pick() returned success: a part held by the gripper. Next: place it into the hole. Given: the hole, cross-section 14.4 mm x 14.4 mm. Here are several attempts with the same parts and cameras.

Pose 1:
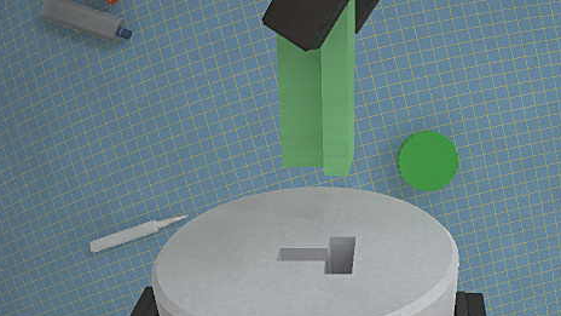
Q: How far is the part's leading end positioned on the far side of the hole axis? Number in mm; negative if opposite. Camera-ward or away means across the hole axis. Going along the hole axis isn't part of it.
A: 19
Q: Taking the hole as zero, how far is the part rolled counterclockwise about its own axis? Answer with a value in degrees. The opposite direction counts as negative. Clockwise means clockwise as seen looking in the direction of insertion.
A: -2
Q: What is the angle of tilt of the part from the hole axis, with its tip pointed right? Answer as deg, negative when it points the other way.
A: 0

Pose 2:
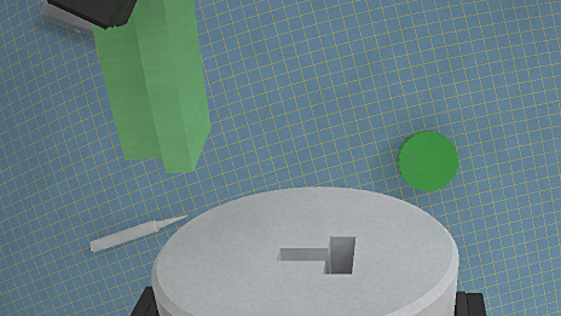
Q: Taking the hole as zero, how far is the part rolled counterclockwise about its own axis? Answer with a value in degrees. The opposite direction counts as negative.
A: 2
